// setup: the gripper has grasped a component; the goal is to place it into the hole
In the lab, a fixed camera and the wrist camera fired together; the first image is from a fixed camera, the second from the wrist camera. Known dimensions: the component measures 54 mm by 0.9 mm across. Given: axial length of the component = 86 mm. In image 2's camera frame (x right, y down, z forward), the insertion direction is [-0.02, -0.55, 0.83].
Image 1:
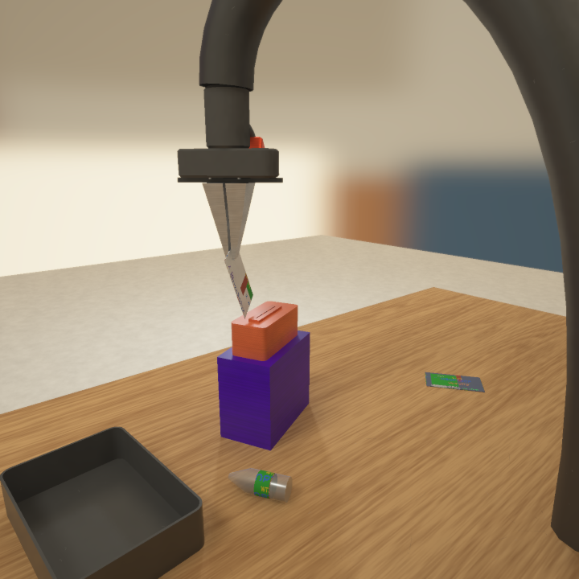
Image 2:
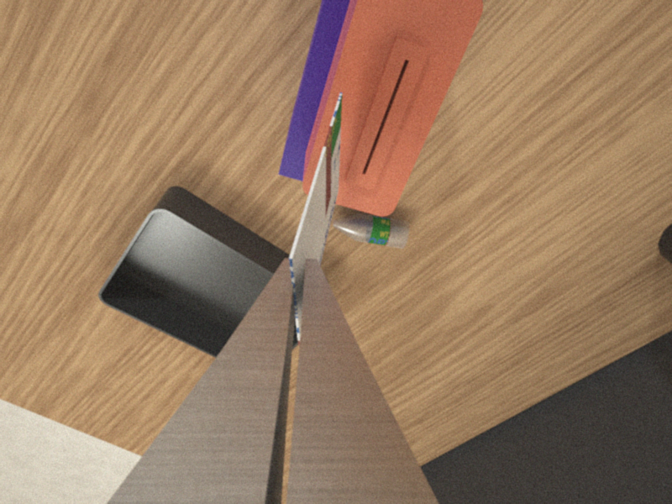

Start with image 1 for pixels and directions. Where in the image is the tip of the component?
(249, 306)
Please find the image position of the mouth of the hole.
(265, 312)
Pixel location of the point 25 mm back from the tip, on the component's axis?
(243, 290)
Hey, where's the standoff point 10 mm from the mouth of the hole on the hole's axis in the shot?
(265, 304)
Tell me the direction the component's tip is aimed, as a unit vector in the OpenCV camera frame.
[0.23, 0.83, 0.52]
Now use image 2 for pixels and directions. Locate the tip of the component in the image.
(339, 146)
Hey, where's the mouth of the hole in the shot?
(383, 121)
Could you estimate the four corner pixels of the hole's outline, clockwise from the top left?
(404, 60), (408, 62), (365, 173), (362, 172)
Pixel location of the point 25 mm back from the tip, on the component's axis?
(329, 183)
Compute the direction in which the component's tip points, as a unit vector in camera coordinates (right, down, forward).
[0.17, -0.77, 0.61]
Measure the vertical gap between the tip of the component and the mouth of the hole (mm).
10
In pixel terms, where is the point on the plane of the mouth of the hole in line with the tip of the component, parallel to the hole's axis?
(338, 139)
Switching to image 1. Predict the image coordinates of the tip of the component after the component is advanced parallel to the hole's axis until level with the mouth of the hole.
(249, 313)
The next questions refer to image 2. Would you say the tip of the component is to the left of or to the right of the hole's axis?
Left
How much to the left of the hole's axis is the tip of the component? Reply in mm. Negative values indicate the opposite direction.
22
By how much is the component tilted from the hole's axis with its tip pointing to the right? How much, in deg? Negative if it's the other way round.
15
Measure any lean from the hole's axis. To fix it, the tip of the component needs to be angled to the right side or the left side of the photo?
It needs to be angled to the left side.
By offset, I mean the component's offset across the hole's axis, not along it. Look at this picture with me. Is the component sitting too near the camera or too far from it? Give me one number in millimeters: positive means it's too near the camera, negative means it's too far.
-3 mm
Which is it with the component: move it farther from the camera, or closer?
Move it closer to the camera, 3 mm.
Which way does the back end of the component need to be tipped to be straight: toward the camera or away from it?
The back end needs to be tipped toward the camera.
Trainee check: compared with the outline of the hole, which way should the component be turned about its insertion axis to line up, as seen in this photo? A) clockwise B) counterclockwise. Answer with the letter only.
A
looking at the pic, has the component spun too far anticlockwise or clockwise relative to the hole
anticlockwise
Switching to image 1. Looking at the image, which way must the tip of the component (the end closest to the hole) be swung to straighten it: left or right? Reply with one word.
left
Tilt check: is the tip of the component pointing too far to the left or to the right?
right
